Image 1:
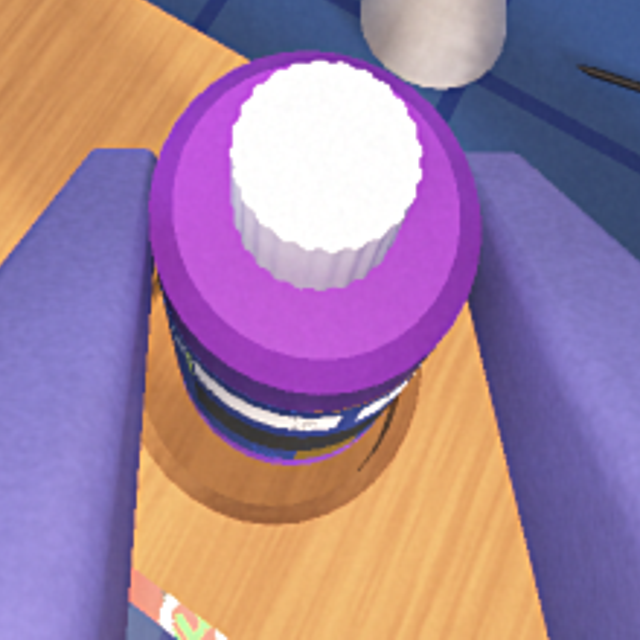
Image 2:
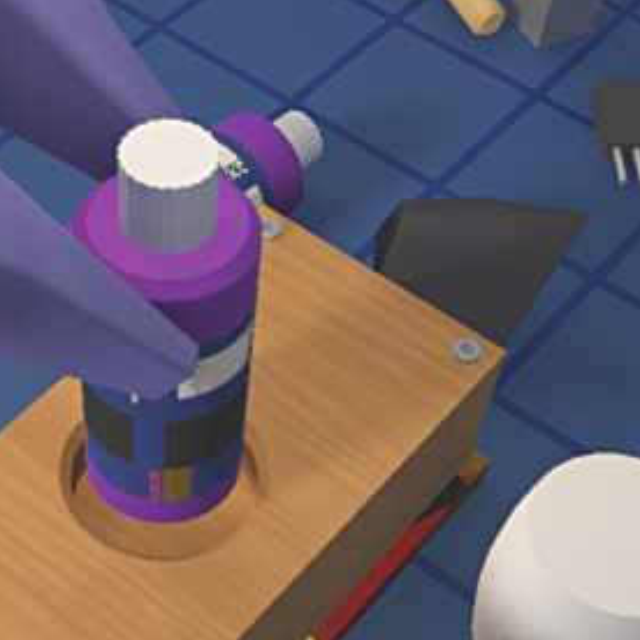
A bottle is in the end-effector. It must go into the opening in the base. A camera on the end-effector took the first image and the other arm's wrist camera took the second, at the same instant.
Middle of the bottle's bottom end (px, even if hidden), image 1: x=286, y=339
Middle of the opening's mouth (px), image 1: x=270, y=344
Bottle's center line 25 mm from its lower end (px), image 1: x=296, y=293
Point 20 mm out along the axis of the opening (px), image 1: x=279, y=309
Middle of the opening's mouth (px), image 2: x=165, y=470
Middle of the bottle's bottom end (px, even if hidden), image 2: x=163, y=466
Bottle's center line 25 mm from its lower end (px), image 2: x=165, y=374
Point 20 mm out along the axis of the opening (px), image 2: x=167, y=401
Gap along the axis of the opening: 0.38 cm
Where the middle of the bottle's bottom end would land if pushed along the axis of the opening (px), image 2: x=163, y=478
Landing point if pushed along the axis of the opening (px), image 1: x=284, y=345
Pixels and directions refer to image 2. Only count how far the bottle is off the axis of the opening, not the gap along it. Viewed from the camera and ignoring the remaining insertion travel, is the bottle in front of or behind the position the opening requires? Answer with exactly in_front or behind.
in_front
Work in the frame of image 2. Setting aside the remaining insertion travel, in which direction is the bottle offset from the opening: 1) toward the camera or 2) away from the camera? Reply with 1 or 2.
1
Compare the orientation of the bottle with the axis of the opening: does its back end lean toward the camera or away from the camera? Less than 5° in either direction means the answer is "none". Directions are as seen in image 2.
none
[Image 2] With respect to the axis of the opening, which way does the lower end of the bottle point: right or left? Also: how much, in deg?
0°
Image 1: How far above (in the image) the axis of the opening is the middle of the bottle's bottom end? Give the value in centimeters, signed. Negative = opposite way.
0.00
